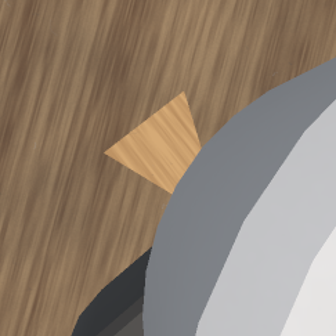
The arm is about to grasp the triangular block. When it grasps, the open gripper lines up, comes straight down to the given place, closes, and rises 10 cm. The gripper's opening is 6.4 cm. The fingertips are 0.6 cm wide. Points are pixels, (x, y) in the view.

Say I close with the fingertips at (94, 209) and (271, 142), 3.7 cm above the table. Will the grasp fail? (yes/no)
yes
